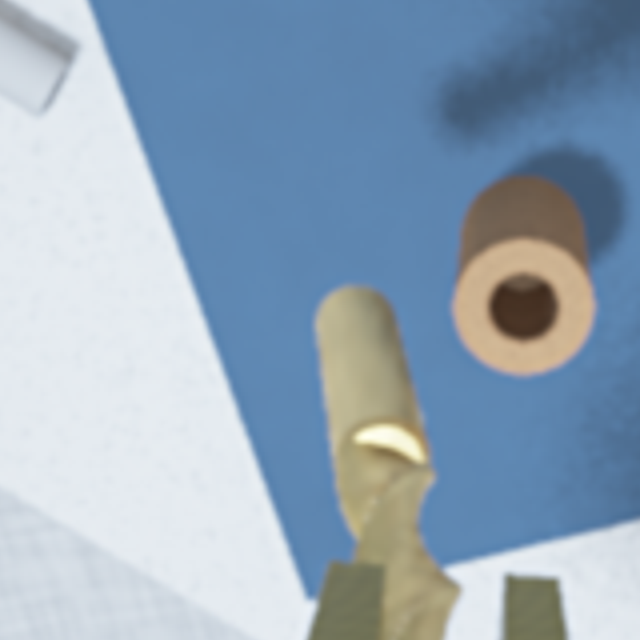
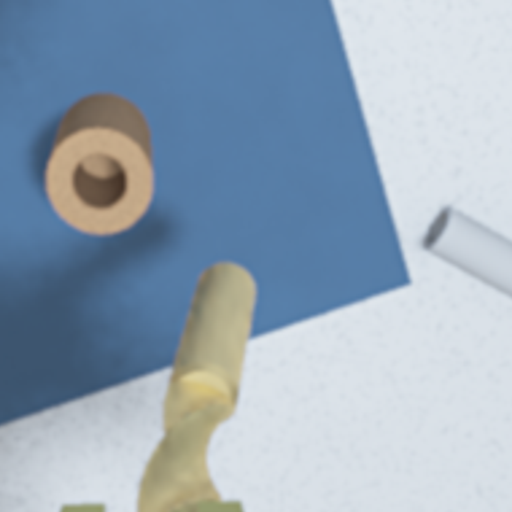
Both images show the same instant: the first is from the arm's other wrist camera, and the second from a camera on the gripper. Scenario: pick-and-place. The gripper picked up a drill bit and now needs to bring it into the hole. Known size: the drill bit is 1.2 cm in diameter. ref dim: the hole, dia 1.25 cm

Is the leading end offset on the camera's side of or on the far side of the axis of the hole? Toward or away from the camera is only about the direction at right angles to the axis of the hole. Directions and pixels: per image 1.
Camera's side
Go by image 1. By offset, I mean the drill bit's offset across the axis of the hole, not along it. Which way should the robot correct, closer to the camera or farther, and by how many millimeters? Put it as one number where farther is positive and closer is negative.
+10 mm
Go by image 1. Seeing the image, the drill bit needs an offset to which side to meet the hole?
The right
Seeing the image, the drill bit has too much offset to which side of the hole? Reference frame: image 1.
The left
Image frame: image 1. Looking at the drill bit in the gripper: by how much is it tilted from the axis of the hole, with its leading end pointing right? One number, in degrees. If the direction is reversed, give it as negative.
-8
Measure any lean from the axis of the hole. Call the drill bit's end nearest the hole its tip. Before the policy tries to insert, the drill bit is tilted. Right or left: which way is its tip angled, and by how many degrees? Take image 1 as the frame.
Left, 8 degrees
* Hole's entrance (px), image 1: (523, 308)
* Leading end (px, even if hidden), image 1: (356, 321)
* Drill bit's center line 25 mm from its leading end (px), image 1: (367, 381)
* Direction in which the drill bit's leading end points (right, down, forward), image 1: [-0.13, -0.46, 0.88]
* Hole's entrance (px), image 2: (99, 182)
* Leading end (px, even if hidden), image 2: (226, 289)
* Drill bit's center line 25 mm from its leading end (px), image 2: (216, 334)
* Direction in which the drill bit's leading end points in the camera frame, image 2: [0.08, -0.47, 0.88]
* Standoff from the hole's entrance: 44 mm
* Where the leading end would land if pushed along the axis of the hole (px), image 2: (214, 227)
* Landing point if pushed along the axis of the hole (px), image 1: (375, 236)
